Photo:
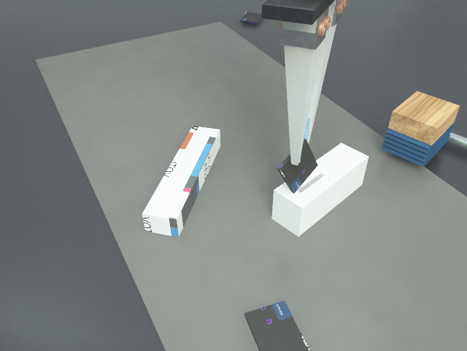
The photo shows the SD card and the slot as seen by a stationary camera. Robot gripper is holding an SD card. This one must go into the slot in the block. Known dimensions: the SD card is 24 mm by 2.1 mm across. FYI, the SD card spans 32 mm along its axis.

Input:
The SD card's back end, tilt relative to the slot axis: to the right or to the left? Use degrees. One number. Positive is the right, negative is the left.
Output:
-17

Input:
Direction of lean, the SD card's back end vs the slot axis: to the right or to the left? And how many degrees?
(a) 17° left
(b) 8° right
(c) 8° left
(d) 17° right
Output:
a

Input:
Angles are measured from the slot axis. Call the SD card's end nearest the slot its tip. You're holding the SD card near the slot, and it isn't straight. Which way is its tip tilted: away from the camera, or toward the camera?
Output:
away

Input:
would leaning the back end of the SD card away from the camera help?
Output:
yes

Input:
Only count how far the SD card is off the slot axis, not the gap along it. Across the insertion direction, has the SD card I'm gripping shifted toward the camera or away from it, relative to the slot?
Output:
It has shifted toward the camera.

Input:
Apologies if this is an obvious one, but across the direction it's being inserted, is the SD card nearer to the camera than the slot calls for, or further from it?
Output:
nearer

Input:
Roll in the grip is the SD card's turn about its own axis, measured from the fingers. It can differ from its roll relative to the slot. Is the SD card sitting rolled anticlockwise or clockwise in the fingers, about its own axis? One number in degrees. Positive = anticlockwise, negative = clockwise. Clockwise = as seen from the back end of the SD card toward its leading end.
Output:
-29
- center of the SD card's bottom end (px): [304, 178]
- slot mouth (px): [311, 182]
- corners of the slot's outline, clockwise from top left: [297, 190], [321, 172], [324, 174], [300, 192]
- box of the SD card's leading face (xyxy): [291, 163, 318, 193]
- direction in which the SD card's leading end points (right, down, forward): [0.37, 0.45, 0.81]
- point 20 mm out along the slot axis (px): [314, 157]
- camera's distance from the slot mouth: 29.4 cm
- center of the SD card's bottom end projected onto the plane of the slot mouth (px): [303, 187]
